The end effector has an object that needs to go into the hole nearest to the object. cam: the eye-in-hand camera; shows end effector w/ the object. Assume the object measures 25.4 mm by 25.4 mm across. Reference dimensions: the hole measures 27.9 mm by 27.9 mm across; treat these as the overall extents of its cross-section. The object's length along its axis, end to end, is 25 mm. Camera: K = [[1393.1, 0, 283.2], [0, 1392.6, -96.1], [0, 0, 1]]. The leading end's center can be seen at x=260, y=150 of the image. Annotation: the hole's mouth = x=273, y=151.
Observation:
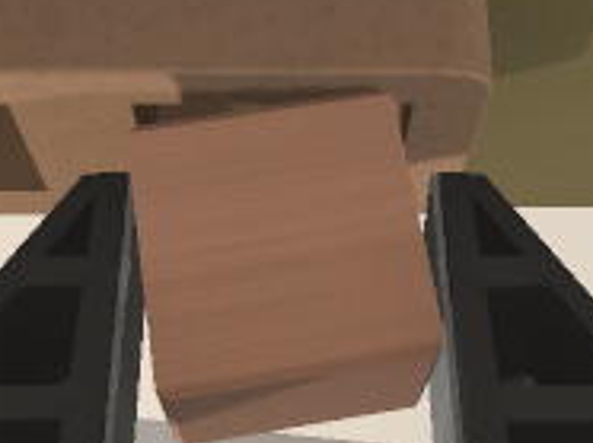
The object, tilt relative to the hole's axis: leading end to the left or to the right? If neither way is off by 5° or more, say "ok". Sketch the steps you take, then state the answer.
Leading end at x=260, y=150
20 mm back along its center line: x=292, y=347
If it were straight, that would be at x=259, y=351
The difference has a component of 33.6 px to the right
At about 10.49 px/mm, that's 33.6 / 10.49 = 3.2 mm
Its rear end leans asin(3.2 / 20) = 9° that way, so its leading end points to the left
So: left

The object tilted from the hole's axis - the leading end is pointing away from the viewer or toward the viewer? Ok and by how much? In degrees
1° away

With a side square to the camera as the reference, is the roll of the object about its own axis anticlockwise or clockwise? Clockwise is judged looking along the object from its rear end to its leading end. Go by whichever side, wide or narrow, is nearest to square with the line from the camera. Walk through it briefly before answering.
Across its leading end, its midline runs from x=146, y=168 to x=373, y=133
Square to the camera, that would run from x=147, y=169 to x=373, y=131
So it's rolled about 2° clockwise
So: clockwise

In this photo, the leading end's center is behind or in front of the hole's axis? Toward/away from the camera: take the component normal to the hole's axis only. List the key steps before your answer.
Leading end at x=260, y=150, hole at x=273, y=151
Gap along the axis ≈ 2.1 mm
Pushed straight in, it lands at x=260, y=130
Its miss has a component of 20.4 px toward the viewer
Scale that way ≈ 3.28 px/mm
Offset = 20.4 / 3.28 = 6.2 mm
So: in front

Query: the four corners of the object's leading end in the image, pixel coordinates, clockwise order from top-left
x=136, y=126, x=380, y=89, x=367, y=171, x=156, y=204

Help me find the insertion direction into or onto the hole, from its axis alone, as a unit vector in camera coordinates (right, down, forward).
[0.00, -0.87, 0.49]

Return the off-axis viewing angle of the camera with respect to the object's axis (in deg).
70

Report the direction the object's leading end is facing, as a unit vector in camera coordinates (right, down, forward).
[-0.16, -0.85, 0.49]

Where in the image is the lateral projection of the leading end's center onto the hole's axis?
x=273, y=170
